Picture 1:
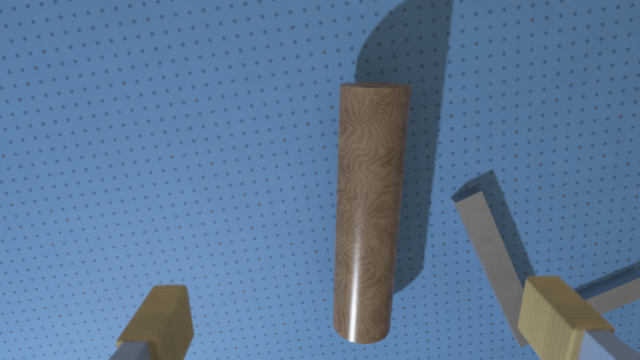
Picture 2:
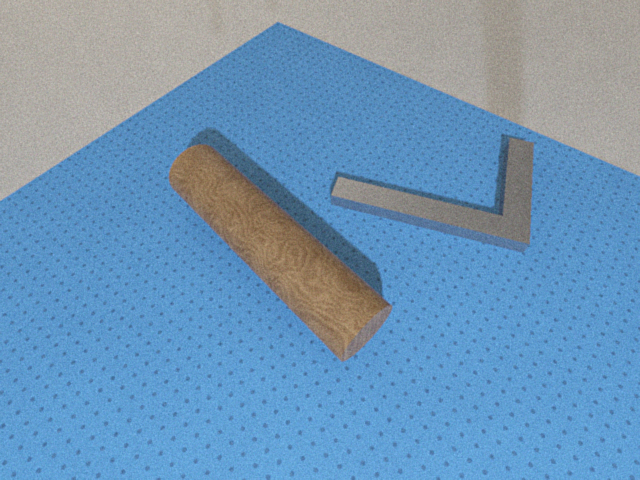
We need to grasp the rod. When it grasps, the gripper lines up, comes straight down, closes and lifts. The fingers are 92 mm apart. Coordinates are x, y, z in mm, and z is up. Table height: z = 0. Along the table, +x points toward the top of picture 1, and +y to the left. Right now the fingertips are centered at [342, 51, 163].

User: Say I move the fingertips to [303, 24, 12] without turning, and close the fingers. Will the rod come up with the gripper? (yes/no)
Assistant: yes

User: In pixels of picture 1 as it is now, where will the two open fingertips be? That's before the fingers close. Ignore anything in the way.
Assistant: [304, 216] and [438, 213]
